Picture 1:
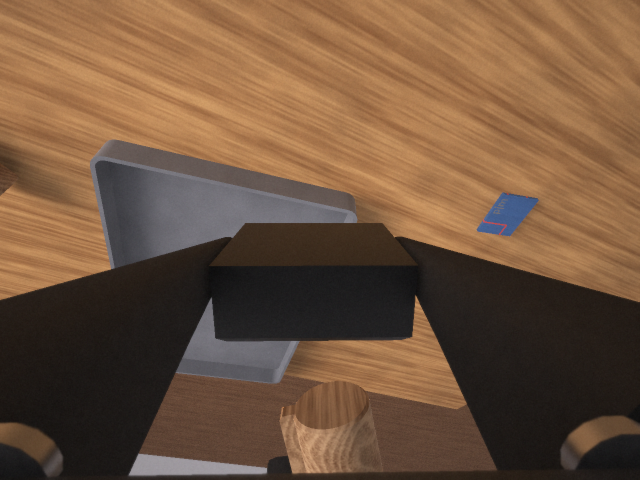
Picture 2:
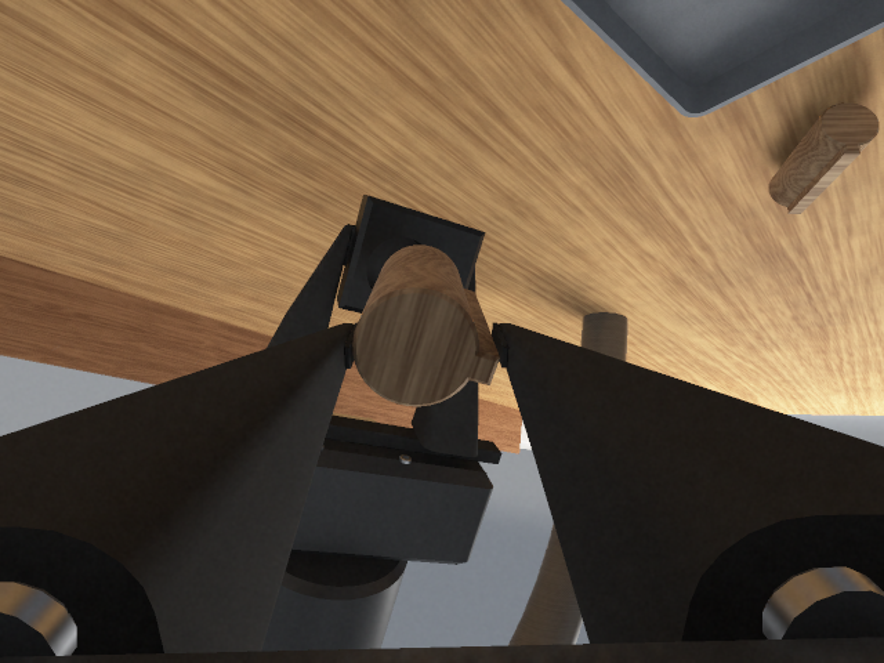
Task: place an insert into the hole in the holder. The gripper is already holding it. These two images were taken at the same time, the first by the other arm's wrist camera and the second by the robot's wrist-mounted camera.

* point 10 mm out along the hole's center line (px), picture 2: (405, 276)
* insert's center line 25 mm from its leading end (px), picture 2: (418, 309)
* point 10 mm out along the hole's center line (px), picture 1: (330, 340)
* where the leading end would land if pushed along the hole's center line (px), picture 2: (401, 268)
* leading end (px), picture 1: (330, 402)
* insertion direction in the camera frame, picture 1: [0.00, -0.96, -0.27]
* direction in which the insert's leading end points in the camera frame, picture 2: [-0.03, -0.32, 0.95]
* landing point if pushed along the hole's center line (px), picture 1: (331, 306)
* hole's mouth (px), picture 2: (400, 271)
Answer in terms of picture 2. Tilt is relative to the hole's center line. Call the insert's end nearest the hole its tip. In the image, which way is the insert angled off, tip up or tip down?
Tip up
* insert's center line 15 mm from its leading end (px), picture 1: (339, 445)
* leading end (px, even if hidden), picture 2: (419, 285)
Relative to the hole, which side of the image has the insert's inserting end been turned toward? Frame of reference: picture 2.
Right
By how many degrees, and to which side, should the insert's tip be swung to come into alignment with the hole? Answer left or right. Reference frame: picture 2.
12 degrees, left
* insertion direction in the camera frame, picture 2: [-0.25, -0.28, 0.93]
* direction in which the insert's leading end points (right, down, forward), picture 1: [-0.20, -0.96, -0.18]
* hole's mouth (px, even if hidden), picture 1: (330, 308)
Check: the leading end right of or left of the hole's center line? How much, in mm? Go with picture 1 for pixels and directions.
0.1 mm right
